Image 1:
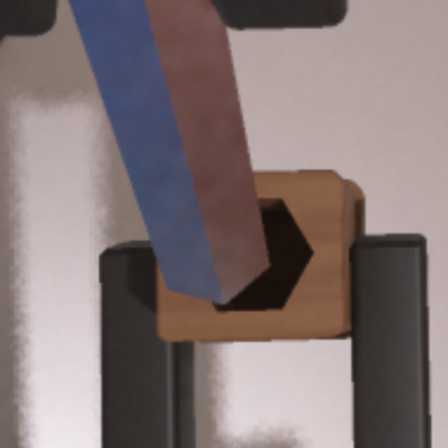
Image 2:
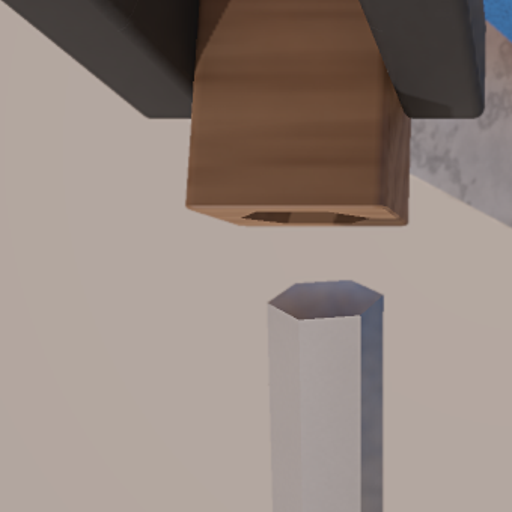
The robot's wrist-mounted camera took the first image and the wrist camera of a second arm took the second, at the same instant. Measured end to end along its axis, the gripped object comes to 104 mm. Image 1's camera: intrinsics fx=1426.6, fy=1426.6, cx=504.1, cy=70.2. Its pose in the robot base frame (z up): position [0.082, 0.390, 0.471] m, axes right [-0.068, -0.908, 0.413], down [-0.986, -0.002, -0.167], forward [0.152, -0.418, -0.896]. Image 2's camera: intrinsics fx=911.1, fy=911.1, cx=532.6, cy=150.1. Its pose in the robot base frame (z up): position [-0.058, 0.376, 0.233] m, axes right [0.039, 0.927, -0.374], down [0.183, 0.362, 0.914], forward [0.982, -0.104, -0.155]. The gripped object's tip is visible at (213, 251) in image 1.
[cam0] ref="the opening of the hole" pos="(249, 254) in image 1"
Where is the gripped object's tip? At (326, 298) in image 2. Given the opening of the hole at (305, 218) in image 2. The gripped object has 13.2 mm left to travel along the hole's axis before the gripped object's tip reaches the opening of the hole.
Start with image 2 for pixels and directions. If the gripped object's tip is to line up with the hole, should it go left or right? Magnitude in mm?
left, 3.9 mm

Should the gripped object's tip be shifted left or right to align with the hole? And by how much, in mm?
left, 3.9 mm

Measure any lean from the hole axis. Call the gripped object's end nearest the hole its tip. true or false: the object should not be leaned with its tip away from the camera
false

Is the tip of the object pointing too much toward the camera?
Yes

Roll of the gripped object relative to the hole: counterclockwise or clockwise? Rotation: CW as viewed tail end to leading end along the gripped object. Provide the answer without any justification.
clockwise
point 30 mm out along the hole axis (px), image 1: (222, 248)
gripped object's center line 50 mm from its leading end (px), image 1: (171, 89)
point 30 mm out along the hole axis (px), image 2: (297, 405)
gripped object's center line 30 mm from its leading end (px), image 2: (328, 464)
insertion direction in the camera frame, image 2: [0.00, -0.98, 0.18]
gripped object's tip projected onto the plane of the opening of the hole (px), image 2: (329, 218)
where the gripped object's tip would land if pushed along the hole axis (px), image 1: (226, 254)

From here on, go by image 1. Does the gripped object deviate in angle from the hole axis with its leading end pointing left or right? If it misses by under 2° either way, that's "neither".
neither
